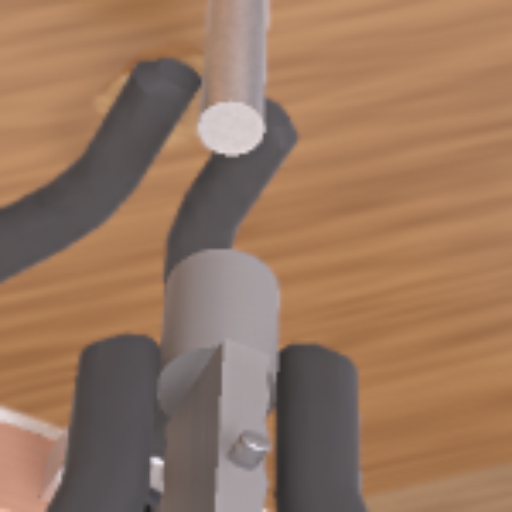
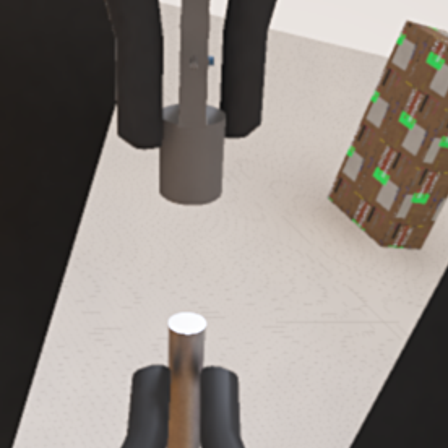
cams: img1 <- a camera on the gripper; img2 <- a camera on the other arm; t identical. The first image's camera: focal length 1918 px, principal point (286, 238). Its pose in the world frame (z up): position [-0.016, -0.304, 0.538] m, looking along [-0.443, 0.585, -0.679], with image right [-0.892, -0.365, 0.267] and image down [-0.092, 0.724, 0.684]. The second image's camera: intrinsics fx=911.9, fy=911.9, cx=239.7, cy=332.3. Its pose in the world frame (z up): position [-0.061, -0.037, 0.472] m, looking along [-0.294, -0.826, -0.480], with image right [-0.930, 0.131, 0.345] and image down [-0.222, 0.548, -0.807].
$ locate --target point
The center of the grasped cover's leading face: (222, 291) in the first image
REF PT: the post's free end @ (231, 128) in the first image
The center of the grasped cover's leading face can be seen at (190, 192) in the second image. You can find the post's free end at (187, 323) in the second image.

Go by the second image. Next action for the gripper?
It's lined up and straight, so slide it straight on.
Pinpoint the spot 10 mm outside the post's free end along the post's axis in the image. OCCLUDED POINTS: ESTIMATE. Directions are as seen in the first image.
(228, 183)
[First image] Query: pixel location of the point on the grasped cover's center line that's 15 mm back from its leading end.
(216, 395)
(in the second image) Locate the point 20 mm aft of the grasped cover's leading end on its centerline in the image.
(193, 82)
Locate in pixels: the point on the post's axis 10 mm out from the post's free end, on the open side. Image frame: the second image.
(188, 278)
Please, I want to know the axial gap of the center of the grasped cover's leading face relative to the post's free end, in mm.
27.8
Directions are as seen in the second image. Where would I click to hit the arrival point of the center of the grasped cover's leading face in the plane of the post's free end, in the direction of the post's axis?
(187, 323)
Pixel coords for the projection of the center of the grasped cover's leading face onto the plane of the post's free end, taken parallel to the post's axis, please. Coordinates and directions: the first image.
(231, 128)
